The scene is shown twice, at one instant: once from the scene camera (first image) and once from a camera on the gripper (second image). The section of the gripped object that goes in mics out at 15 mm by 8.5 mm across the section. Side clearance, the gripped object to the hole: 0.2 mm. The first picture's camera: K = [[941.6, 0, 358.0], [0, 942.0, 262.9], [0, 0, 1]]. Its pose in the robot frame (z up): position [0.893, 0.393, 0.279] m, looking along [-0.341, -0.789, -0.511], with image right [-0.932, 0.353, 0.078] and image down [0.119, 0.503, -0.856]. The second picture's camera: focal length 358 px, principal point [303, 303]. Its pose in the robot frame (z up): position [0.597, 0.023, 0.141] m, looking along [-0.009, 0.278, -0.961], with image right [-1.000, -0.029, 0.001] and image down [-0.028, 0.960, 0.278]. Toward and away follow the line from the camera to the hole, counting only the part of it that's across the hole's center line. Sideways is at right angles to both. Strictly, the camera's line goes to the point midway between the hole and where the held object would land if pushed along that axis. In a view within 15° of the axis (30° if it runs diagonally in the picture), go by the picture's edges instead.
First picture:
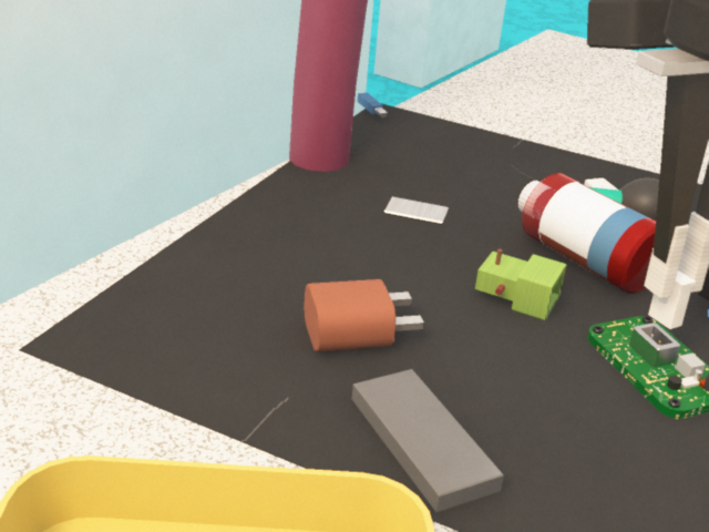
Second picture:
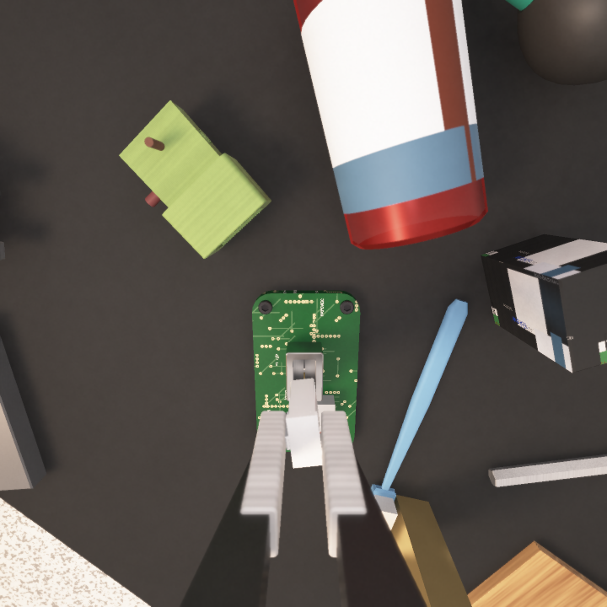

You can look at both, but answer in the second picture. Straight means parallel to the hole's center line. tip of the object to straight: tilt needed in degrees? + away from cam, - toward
-2°

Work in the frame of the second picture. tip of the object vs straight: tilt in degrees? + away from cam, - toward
+2°

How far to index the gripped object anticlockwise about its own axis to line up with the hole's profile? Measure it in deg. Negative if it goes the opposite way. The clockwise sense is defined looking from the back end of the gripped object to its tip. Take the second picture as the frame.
-7

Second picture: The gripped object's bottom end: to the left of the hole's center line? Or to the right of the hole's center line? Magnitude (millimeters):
0.0 mm

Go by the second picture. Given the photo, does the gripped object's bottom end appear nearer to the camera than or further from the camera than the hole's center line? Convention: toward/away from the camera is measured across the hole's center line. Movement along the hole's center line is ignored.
further

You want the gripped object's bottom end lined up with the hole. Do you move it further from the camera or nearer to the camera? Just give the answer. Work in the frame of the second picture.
nearer

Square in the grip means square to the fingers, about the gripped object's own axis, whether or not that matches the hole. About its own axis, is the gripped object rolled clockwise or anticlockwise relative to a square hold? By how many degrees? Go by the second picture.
anticlockwise, 7 degrees
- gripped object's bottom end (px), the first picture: [664, 320]
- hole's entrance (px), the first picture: [656, 335]
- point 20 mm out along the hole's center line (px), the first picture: [666, 302]
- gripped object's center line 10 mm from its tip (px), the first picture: [669, 303]
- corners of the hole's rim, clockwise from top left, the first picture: [640, 328], [654, 325], [673, 342], [659, 345]
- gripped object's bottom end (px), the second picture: [304, 398]
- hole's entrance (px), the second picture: [304, 378]
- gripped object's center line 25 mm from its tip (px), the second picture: [305, 440]
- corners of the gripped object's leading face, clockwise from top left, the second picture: [290, 380], [314, 377], [318, 415], [295, 417]
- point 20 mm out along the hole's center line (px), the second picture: [304, 406]
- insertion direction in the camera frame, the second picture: [0.00, -0.28, 0.96]
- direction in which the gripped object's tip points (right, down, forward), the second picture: [0.00, -0.24, 0.97]
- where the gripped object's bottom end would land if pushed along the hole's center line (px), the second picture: [304, 383]
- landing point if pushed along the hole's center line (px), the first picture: [659, 338]

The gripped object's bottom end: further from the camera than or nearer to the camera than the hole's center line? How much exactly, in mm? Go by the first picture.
nearer, 1.5 mm

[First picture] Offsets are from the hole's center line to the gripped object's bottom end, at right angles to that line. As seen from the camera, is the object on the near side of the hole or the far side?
near
